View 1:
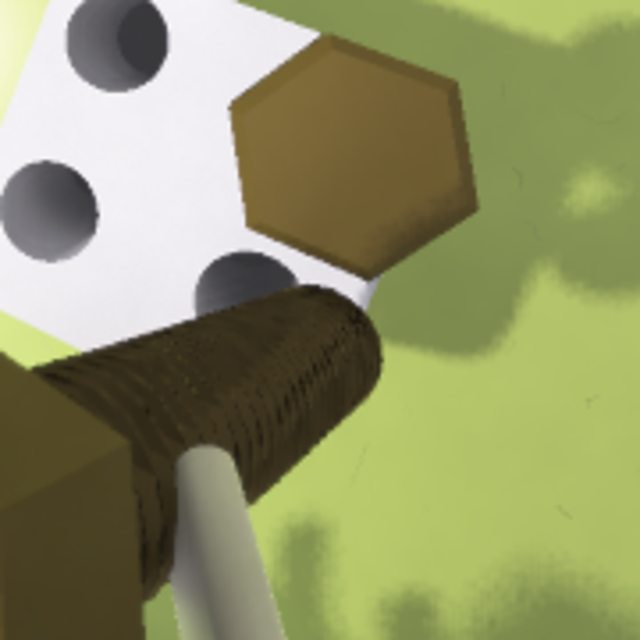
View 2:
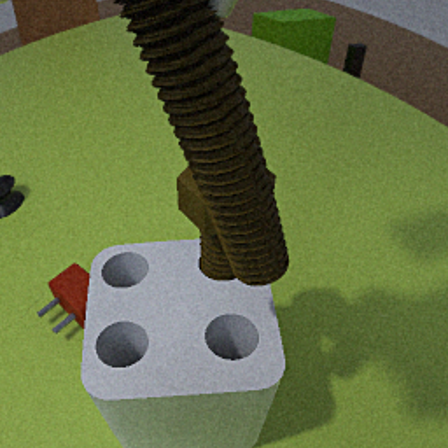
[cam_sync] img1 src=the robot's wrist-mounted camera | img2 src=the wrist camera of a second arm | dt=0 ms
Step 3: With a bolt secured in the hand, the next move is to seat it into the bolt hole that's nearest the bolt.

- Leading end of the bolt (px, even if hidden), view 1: (318,347)
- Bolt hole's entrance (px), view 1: (249,305)
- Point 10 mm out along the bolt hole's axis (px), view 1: (248,320)
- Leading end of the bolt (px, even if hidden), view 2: (261,265)
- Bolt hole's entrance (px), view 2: (232,336)
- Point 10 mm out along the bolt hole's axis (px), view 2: (233,322)
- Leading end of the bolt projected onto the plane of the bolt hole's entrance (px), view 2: (251,319)
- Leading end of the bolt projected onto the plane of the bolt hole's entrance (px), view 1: (308,292)
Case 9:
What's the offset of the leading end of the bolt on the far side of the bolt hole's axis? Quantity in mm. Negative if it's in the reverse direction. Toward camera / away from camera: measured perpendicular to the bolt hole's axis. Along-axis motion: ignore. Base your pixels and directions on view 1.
-2.7
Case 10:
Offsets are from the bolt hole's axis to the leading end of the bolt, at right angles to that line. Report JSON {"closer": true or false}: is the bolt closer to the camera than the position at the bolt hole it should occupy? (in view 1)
{"closer": true}
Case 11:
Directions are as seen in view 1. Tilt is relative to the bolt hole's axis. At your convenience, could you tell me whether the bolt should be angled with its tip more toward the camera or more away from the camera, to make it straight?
Toward
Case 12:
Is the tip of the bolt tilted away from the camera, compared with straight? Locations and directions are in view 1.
Yes
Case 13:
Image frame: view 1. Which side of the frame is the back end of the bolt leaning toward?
Left
